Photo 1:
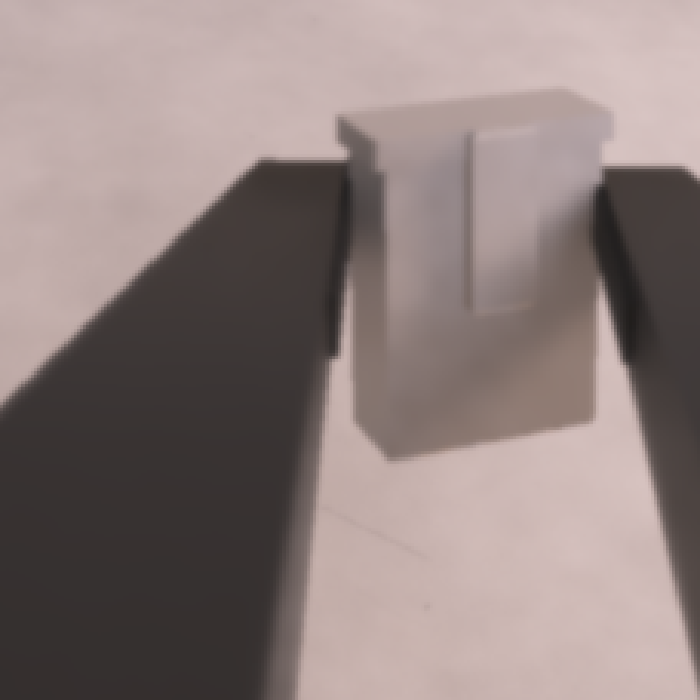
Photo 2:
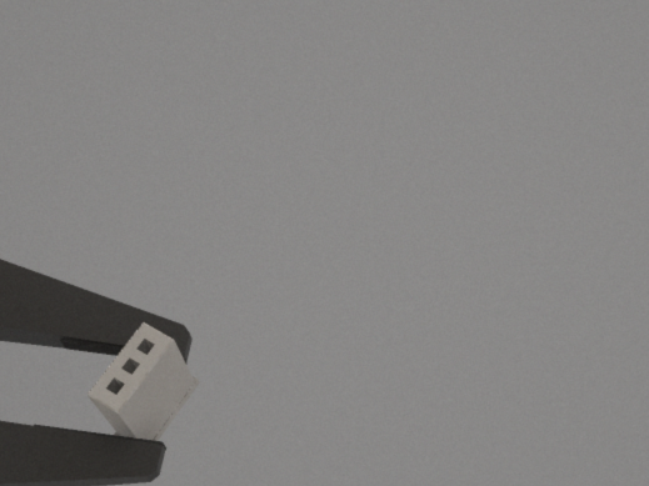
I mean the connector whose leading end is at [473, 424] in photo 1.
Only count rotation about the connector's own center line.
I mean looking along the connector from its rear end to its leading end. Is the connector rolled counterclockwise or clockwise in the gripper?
Counterclockwise
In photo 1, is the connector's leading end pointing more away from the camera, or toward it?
Away
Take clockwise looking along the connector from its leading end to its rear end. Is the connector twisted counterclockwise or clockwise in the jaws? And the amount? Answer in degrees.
Clockwise, 23 degrees
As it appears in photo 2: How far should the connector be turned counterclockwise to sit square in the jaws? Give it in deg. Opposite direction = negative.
23
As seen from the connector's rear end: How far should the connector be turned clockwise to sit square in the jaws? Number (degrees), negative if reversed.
23
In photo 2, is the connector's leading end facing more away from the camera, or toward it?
Toward
